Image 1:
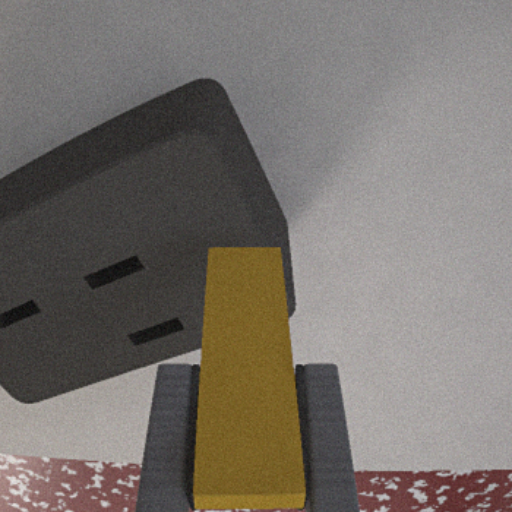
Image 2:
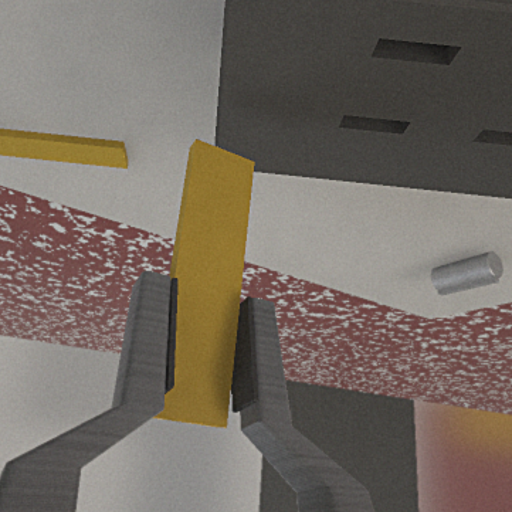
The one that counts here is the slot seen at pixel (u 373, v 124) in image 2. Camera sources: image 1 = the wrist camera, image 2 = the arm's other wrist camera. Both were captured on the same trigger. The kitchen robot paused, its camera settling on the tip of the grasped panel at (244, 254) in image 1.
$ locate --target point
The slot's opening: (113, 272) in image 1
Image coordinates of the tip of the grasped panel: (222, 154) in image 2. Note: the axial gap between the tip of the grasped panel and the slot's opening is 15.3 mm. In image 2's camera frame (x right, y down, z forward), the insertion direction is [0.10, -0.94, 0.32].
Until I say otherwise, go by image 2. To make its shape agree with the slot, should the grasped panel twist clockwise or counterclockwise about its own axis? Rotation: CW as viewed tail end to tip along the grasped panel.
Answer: Counterclockwise
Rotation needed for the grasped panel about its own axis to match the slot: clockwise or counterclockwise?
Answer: Counterclockwise
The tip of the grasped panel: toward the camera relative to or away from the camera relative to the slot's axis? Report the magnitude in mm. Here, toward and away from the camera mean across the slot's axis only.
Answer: Toward, 8 mm
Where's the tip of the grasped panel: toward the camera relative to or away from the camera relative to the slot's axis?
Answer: Toward
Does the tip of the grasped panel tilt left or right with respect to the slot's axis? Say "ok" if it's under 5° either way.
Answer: ok
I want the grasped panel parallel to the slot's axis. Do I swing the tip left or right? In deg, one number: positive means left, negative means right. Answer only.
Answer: 1
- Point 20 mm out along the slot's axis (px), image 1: (100, 316)
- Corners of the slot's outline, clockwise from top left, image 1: (83, 277), (136, 255), (145, 268), (92, 289)
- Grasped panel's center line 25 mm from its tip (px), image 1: (245, 317)
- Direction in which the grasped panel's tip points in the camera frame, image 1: [-0.02, -0.70, 0.71]
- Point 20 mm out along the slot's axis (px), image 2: (375, 185)
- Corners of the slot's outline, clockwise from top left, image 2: (344, 115), (410, 122), (402, 134), (338, 127)
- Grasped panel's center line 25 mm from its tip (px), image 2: (211, 236)
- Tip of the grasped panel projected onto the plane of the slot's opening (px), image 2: (227, 108)
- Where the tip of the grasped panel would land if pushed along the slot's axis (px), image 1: (244, 223)
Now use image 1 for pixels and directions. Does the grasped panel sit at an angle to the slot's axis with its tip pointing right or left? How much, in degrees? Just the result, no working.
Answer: Left, 1°
